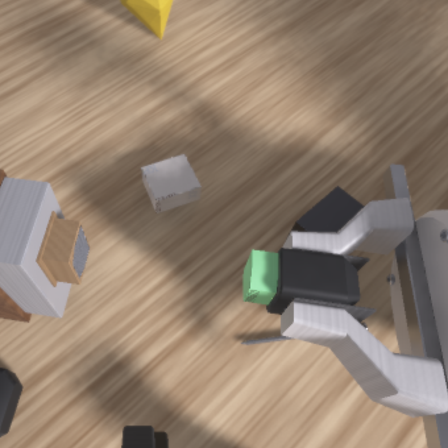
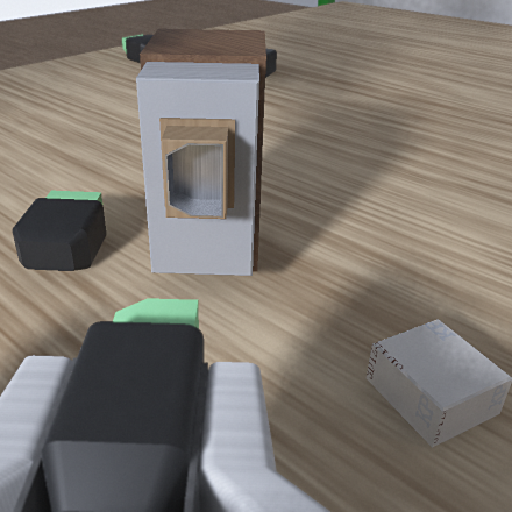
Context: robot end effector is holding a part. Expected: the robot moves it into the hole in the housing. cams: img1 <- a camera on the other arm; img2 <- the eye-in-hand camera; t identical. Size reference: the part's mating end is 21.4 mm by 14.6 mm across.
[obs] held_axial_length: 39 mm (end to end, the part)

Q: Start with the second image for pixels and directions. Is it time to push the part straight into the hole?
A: Yes. It's lined up and straight, so guide it straight in.
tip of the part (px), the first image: x=246, y=277
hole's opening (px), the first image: x=80, y=254
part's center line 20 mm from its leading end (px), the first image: x=298, y=284
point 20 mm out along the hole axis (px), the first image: x=127, y=260
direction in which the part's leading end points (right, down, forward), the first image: [-0.99, -0.11, 0.13]
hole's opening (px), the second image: x=194, y=181
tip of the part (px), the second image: x=159, y=344
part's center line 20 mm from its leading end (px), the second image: x=140, y=434
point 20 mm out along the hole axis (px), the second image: x=187, y=215
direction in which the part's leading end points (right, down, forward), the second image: [0.03, -0.52, 0.85]
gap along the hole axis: 68.4 mm
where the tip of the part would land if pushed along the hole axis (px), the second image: x=194, y=181
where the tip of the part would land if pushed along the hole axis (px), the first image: x=80, y=254

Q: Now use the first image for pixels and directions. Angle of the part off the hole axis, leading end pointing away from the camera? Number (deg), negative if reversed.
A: 0

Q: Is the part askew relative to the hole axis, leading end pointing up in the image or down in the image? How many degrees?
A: 0°
